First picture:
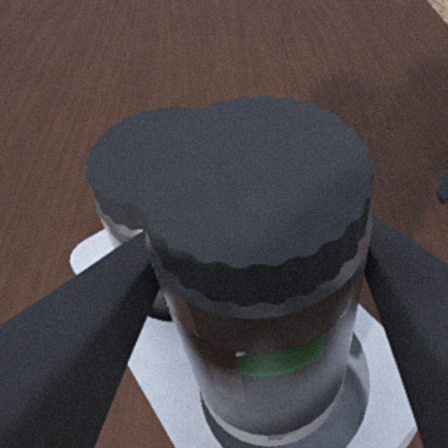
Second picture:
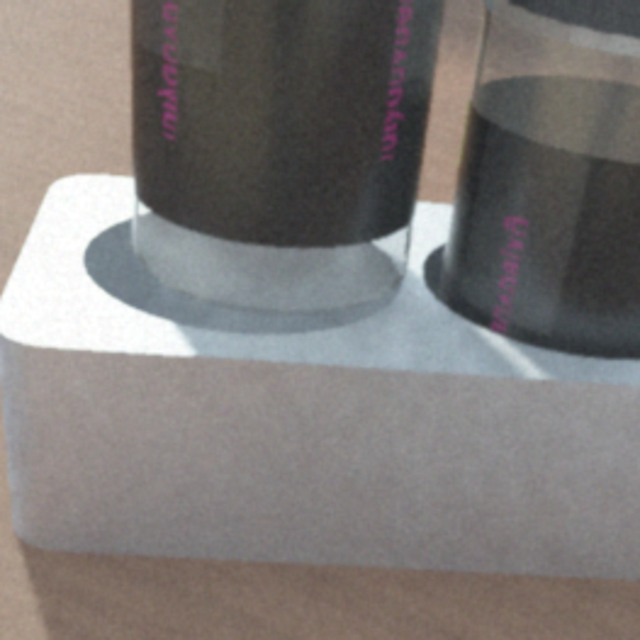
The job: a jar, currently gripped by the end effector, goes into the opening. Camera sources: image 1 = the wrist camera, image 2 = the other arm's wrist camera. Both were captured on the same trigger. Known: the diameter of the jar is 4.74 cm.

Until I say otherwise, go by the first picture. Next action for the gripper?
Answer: Shift the jar 4 mm right and 3 mm to the near side. Then slide it straight in.
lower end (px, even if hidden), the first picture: (272,363)
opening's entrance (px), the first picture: (284,372)
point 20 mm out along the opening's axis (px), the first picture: (283,345)
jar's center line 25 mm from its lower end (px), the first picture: (269,328)
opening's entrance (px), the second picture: (244,263)
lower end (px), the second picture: (271,262)
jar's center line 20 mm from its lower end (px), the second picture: (279,144)
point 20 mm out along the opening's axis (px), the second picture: (249,145)
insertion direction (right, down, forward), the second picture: [-0.10, 0.79, 0.61]
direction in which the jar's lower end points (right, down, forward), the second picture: [-0.10, 0.79, 0.61]
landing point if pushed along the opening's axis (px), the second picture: (271,262)
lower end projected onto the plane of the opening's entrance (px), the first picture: (272,363)
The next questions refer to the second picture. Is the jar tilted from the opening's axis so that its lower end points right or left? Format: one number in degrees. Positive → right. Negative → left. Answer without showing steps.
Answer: 0.0
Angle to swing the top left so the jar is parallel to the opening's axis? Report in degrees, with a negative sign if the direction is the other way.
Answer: 0.0
